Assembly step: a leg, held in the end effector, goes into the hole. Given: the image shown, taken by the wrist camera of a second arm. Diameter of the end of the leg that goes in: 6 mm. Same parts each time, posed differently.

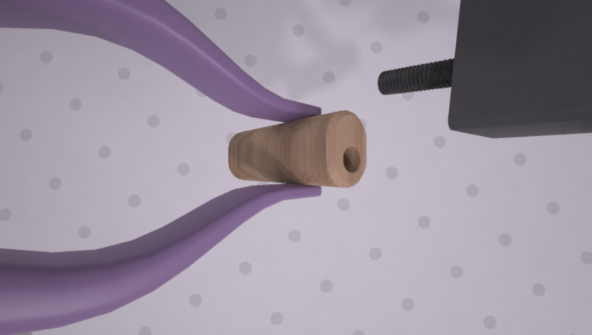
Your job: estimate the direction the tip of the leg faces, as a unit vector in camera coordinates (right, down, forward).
[-0.63, -0.10, 0.77]

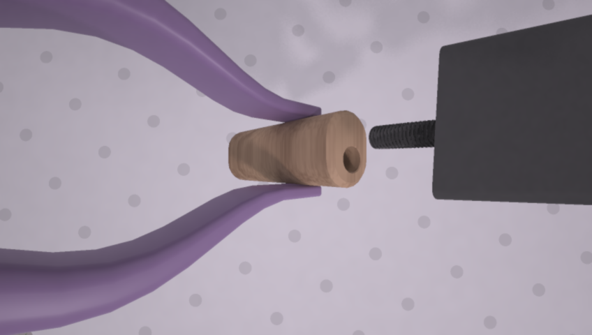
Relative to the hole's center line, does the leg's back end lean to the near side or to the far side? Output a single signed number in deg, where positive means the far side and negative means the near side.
-3
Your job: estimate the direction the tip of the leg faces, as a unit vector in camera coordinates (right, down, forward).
[-0.59, -0.03, 0.81]

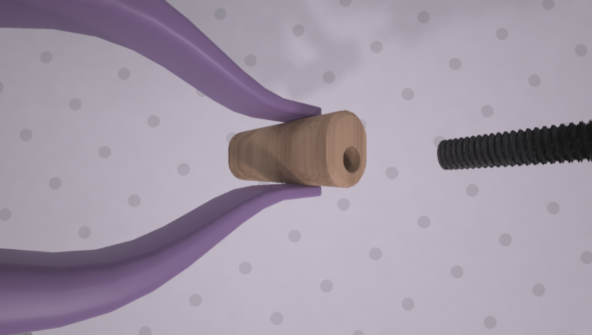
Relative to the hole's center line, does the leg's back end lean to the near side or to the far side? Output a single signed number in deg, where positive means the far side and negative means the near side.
-1
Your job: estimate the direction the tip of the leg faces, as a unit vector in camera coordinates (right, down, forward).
[-0.61, 0.07, 0.79]

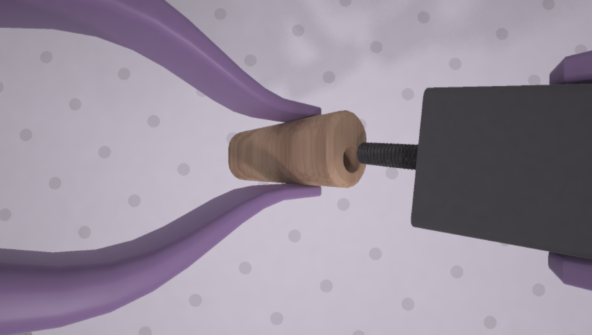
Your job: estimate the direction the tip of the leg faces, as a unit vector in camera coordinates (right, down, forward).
[-0.62, -0.10, 0.78]

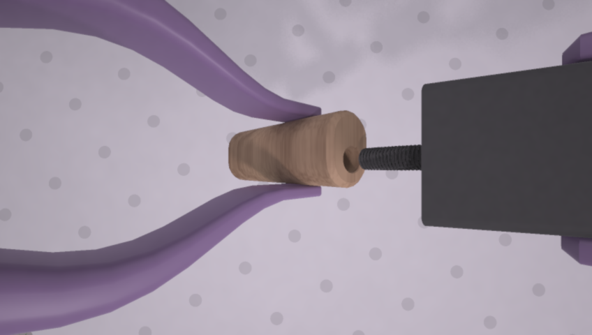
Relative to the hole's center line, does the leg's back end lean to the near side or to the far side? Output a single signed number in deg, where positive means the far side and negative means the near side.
0
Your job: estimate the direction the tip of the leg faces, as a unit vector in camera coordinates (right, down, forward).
[-0.62, 0.00, 0.78]

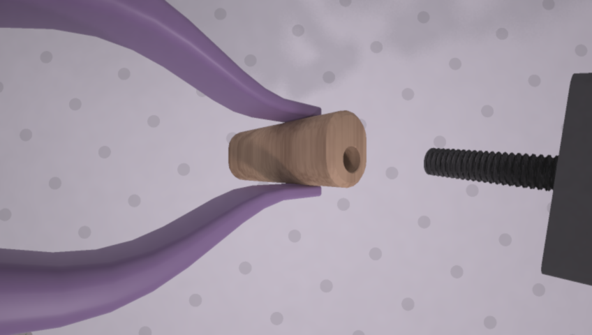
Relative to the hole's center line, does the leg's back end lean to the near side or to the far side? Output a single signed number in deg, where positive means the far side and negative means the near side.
-1
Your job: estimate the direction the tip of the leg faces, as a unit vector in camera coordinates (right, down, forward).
[-0.61, -0.11, 0.79]

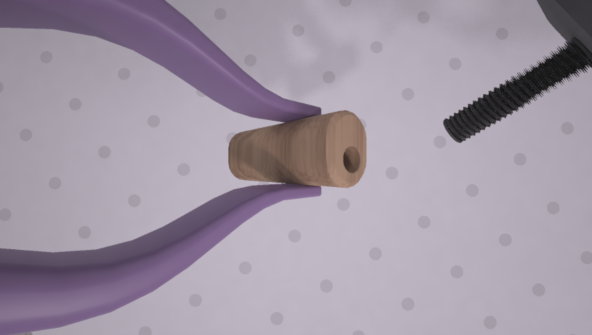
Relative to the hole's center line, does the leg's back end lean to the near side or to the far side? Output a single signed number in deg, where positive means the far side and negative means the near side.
4
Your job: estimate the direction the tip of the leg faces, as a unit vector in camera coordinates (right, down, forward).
[-0.56, 0.48, 0.68]

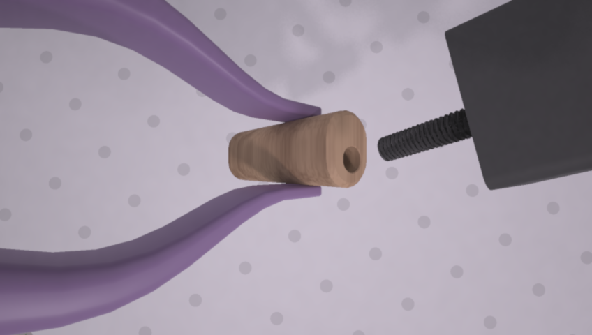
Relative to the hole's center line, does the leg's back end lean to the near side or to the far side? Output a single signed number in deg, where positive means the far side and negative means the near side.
2
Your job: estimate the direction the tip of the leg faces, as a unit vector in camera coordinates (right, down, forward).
[-0.62, 0.23, 0.75]
